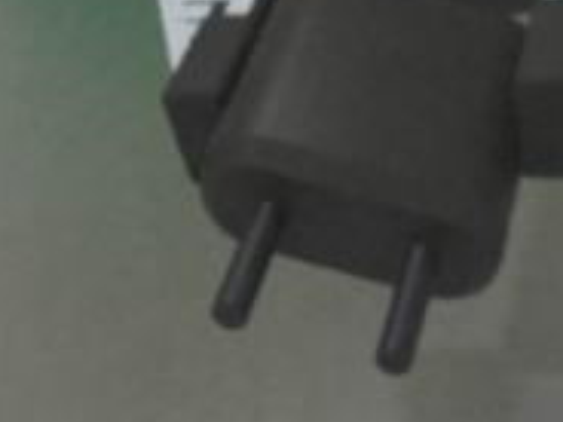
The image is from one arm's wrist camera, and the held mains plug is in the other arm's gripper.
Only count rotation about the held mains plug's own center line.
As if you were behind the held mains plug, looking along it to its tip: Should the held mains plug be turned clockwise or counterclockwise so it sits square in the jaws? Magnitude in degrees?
clockwise, 20.1°
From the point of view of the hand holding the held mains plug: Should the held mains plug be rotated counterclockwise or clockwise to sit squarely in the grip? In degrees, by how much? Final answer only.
clockwise, 20.1°
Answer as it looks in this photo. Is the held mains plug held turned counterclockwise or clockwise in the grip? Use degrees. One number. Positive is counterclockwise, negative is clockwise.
-20.1
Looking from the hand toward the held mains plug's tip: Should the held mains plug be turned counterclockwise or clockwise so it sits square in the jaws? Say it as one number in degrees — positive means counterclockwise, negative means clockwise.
-20.1
